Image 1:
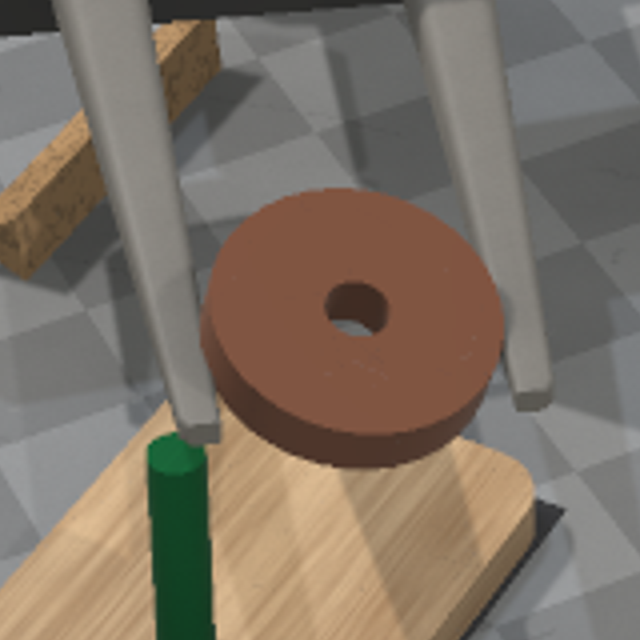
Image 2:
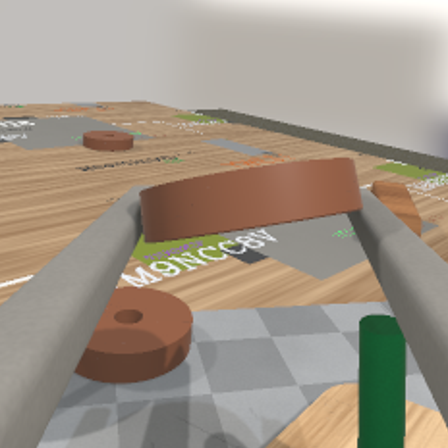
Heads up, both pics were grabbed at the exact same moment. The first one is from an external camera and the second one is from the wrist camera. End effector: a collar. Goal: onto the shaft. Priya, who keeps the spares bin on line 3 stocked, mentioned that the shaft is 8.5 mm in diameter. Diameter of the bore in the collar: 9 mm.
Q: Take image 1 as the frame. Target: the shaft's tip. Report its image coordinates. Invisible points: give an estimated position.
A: (176,453)
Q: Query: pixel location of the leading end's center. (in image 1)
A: (345,346)
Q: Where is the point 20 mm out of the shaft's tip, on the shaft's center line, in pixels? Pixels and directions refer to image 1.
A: (170,344)
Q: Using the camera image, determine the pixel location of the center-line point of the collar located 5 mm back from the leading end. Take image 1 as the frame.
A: (352,326)
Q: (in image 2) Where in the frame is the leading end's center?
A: (254,226)
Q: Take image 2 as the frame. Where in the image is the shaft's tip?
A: (382,324)
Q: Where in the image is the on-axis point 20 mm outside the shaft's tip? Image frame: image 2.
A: (384,216)
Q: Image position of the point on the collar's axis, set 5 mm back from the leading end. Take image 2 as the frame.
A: (250,198)
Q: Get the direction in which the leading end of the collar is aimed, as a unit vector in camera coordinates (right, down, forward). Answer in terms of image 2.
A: [0.15, 0.96, -0.23]
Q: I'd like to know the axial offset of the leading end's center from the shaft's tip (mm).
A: 17.8 mm
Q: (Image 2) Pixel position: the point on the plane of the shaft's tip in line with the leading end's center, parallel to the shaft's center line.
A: (254,320)
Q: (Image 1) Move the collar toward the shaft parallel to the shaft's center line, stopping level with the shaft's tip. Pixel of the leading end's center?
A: (347,442)
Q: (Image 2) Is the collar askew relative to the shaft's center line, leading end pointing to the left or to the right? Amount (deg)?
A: Right, 11°
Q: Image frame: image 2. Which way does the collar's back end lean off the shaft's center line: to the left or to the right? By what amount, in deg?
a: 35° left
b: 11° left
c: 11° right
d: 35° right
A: b
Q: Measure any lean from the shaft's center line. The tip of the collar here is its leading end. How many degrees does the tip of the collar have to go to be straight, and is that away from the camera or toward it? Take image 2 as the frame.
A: 14°, away from the camera
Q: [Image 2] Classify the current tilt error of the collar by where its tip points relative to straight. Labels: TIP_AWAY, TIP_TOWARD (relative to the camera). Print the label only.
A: TIP_TOWARD
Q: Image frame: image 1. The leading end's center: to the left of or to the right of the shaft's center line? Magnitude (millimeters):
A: Right, 23.7 mm
